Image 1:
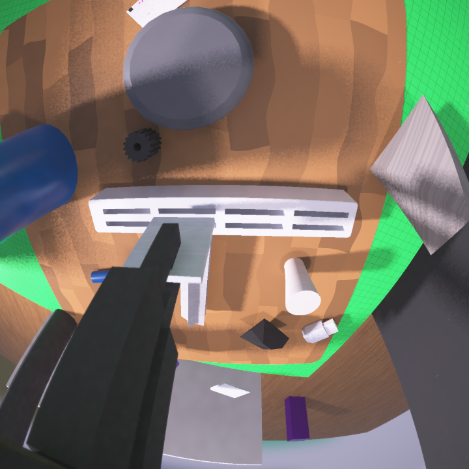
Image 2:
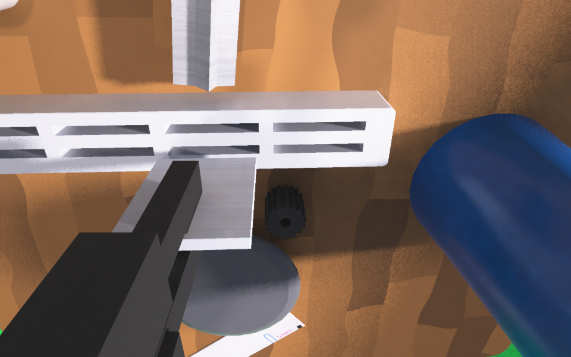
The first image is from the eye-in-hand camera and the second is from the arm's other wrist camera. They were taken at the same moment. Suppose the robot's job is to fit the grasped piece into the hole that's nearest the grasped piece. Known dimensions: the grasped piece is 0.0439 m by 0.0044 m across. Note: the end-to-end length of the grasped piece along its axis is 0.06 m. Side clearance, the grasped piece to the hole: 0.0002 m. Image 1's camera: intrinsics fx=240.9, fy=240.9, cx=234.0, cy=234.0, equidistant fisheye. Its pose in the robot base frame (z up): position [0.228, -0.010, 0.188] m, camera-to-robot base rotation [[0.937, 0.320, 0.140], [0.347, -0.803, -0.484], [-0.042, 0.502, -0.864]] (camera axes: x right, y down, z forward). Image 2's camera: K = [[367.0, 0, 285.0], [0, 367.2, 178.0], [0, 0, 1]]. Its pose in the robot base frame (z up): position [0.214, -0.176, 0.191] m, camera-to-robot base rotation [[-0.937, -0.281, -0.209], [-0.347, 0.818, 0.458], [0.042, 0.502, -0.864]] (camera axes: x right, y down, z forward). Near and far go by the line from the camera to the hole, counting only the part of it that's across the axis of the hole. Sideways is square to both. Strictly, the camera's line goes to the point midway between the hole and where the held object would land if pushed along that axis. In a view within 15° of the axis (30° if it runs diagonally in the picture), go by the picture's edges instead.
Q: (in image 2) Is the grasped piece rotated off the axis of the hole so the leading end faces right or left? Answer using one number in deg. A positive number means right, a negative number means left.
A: 1

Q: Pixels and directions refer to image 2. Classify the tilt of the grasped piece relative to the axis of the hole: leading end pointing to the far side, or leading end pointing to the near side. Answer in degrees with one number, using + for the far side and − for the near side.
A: 2

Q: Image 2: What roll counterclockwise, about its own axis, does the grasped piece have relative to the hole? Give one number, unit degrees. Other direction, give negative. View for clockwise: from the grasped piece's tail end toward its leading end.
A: 0

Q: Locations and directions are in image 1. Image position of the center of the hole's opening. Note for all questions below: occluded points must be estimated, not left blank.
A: [186, 211]

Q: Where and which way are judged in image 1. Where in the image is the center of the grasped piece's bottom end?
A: [183, 219]

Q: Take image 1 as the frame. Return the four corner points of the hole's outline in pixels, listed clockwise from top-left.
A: [157, 208], [215, 208], [215, 214], [158, 213]

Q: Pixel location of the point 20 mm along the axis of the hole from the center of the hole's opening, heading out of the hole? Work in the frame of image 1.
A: [179, 223]

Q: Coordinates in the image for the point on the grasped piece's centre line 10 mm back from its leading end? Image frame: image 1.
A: [180, 227]

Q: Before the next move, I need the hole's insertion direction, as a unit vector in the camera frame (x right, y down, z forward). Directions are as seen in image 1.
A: [0.04, -0.50, 0.86]

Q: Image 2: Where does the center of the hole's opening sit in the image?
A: [213, 150]

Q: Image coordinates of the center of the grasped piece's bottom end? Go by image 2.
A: [207, 162]

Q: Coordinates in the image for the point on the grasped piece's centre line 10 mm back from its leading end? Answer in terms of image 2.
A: [204, 172]

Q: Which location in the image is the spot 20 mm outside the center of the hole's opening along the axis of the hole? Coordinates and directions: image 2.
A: [208, 170]

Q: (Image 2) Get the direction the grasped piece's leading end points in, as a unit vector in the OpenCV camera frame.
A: [-0.04, -0.47, 0.88]

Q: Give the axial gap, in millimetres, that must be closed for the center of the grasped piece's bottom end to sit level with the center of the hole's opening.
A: 13 mm

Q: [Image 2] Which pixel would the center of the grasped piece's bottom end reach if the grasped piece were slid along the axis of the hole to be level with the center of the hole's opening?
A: [211, 149]

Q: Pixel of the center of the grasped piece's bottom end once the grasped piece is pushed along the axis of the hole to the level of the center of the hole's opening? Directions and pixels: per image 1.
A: [187, 211]
